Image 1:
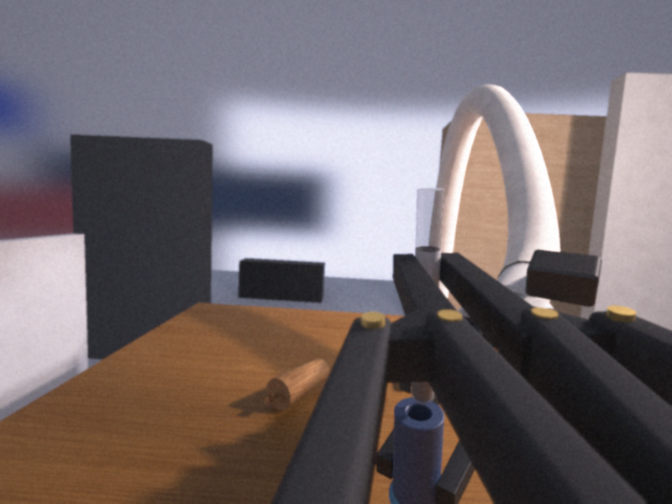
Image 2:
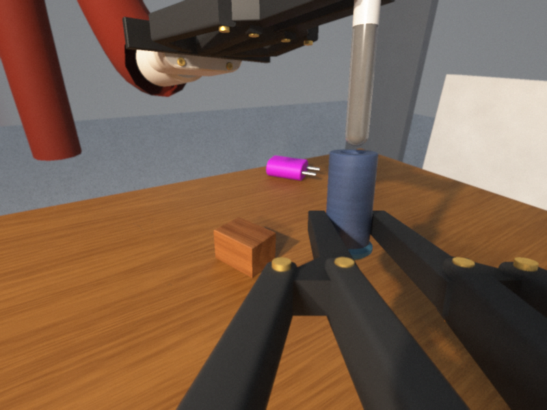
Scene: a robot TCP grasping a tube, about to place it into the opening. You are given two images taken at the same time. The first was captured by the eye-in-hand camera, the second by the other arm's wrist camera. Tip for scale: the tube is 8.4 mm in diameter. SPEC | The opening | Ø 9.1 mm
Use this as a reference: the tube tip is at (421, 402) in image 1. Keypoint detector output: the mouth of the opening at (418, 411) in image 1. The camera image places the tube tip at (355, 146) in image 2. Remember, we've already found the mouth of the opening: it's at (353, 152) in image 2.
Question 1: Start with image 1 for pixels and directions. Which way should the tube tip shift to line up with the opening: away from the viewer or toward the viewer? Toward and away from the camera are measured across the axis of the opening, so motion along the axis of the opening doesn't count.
Toward
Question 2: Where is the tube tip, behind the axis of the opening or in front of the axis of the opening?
Behind
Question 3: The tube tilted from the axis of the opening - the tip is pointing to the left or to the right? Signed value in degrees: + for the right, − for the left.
0
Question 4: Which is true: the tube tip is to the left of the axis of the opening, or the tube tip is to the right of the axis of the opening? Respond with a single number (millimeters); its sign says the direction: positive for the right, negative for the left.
0.9
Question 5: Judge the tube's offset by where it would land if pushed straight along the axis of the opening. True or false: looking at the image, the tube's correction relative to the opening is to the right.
False
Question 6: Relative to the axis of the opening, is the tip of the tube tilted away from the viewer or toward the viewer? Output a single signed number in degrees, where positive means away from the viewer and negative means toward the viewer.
0
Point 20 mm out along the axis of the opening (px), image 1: (420, 364)
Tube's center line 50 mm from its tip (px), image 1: (426, 277)
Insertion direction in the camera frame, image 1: [0.02, 0.97, 0.26]
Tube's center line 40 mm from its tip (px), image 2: (365, 26)
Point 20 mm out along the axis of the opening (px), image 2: (357, 97)
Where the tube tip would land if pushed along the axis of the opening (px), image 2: (355, 153)
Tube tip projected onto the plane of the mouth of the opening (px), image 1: (421, 408)
